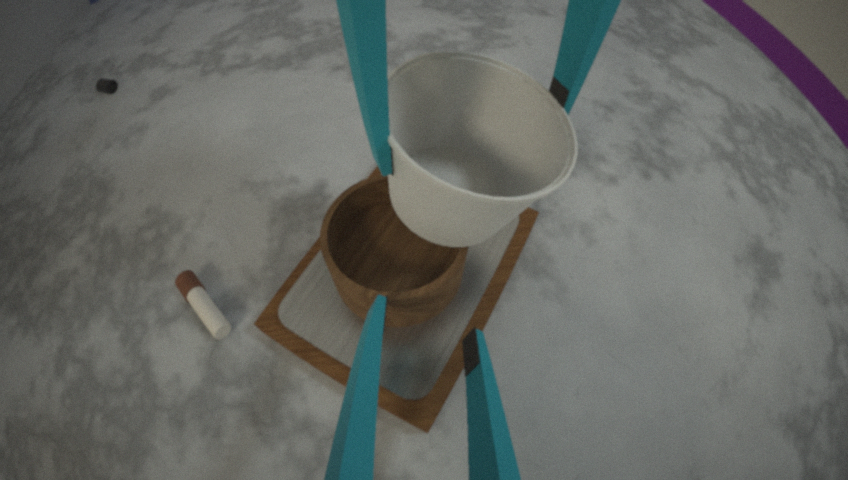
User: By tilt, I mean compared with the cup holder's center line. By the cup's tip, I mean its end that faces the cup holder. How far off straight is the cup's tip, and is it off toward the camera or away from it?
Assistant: 4°, away from the camera
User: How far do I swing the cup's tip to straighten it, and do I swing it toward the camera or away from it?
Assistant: 4°, toward the camera
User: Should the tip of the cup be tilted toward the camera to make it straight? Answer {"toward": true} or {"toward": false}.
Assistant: {"toward": true}
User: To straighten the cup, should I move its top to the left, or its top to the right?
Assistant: Top to the left
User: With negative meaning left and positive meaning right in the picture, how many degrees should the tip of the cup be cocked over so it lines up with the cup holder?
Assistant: 10°
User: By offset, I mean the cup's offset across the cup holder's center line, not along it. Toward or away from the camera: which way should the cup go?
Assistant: Toward the camera
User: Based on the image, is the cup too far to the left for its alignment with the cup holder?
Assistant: No
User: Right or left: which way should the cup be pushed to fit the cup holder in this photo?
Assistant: It should be pushed to the left.
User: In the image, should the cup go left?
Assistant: Yes
